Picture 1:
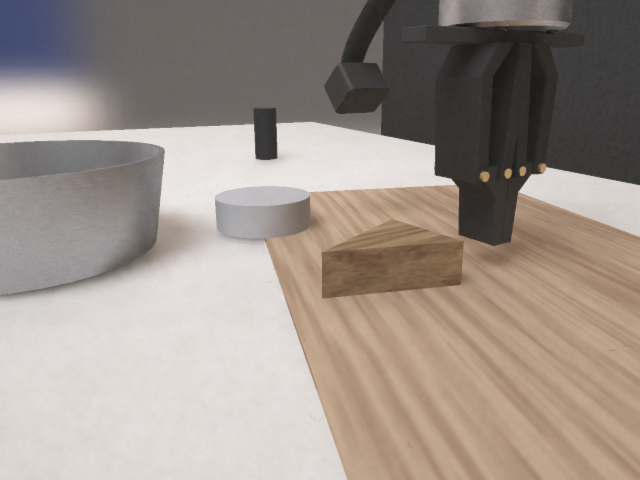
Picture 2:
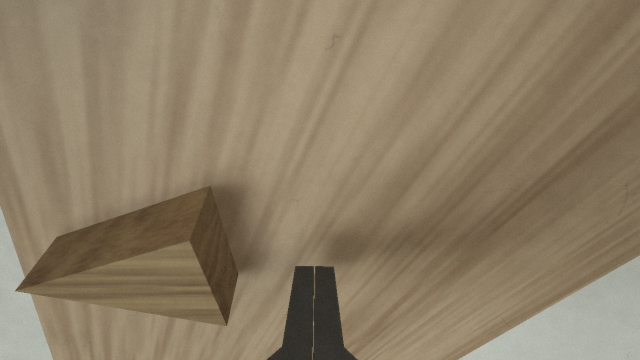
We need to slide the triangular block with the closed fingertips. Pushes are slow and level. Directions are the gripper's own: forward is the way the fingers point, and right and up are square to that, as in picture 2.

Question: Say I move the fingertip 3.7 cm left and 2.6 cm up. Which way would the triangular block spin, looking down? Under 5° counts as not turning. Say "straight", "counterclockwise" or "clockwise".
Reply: counterclockwise

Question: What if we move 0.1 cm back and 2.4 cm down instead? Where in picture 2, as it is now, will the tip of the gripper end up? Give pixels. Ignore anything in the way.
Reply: (313, 320)

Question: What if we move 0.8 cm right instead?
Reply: (336, 286)
